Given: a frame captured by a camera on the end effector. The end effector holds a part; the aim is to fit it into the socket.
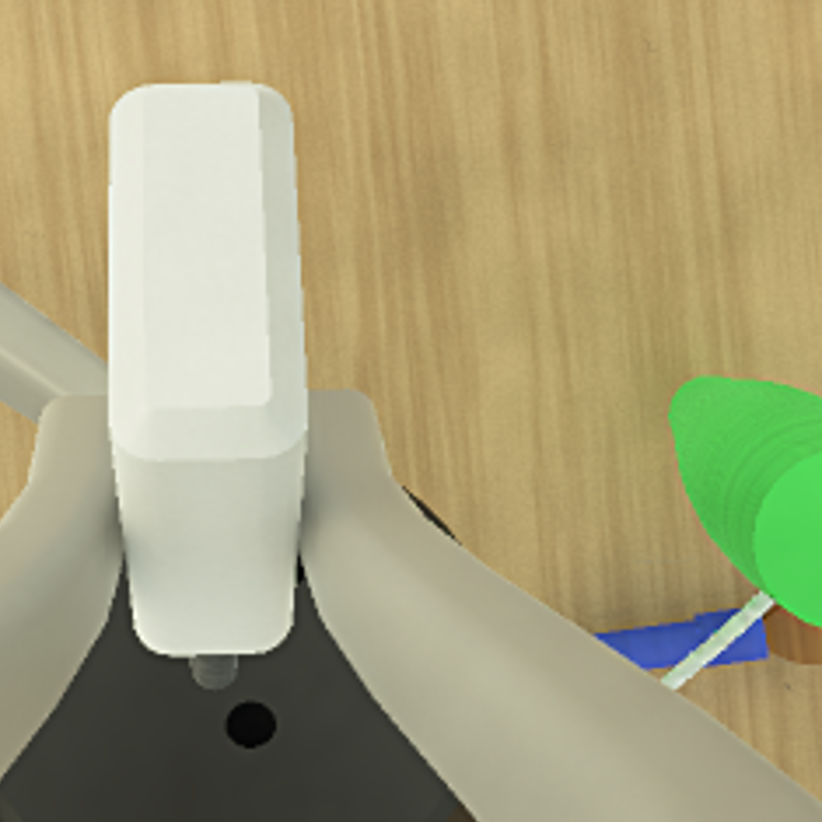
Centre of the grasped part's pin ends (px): [212, 581]
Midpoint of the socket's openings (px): [268, 643]
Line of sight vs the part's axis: 24 degrees
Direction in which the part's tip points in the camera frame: [0.00, 0.45, 0.89]

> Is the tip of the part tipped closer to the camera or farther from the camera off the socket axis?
Farther

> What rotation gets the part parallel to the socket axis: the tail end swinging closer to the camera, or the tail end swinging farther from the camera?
Farther

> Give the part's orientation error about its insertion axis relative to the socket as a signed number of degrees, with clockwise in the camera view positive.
-13°

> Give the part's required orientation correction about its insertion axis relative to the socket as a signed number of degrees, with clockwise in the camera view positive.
13°

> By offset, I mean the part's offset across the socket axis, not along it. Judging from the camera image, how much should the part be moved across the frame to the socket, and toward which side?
5.0 mm toward the right

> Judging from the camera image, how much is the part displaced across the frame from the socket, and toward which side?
5.0 mm toward the left

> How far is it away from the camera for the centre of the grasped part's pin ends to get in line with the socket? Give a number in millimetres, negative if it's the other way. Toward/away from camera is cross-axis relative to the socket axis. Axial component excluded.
-1.3

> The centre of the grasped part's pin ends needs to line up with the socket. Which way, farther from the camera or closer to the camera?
Closer

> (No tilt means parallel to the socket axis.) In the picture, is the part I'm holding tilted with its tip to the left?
Yes

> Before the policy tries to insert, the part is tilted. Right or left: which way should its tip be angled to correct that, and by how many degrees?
Right, 3 degrees
